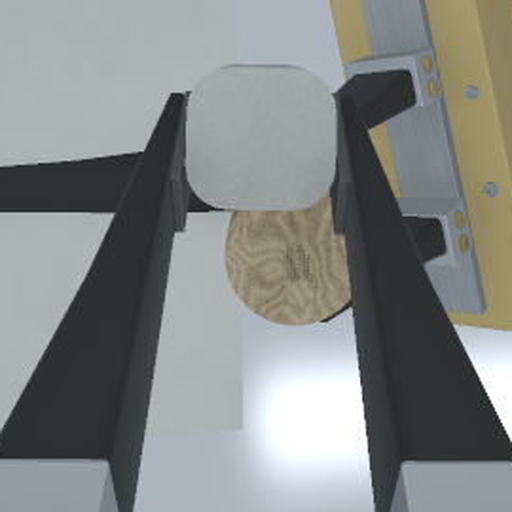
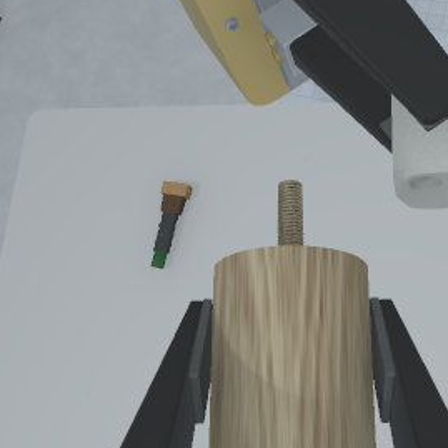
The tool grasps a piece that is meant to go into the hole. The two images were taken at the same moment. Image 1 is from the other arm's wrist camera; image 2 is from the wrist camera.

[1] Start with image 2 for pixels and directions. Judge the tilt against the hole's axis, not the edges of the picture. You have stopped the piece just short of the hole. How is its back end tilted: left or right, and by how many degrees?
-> Right, 3°
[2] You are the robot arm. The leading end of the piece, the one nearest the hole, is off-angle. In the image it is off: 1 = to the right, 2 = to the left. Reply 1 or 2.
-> 2
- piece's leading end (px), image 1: [300, 293]
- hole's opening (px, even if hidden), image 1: [284, 141]
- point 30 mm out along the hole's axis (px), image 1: [280, 125]
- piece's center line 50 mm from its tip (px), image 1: [290, 217]
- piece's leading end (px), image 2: [290, 184]
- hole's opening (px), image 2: [425, 183]
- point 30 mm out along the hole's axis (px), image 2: [431, 313]
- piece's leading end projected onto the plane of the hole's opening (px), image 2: [290, 183]
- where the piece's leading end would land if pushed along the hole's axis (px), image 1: [300, 293]
